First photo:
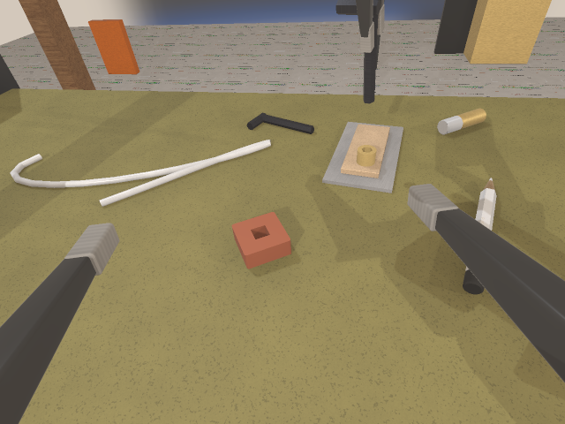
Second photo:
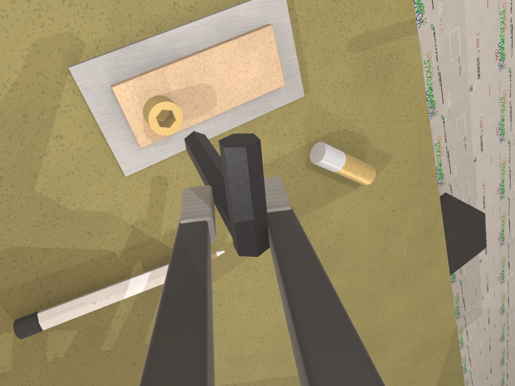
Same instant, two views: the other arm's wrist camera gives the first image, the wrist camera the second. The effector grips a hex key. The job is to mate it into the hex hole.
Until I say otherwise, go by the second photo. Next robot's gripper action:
Tilt the hex key's back end 6.8° right, pivoting on its leading end. Turn it 10.9° counterclockwise, as seen from its back end. Shift the hex key 0.6 mm left and 3.2 mm down in the image. Then push it straight in.
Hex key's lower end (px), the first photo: (368, 101)
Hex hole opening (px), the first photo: (367, 149)
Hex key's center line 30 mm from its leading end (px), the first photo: (369, 62)
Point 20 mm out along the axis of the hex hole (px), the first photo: (369, 128)
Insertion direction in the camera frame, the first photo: [0.06, 0.75, 0.66]
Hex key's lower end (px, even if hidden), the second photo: (195, 141)
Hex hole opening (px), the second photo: (166, 118)
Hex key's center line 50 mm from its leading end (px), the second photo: (232, 202)
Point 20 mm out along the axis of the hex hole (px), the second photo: (178, 132)
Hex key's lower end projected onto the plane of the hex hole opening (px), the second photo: (166, 111)
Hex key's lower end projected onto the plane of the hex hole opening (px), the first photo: (363, 148)
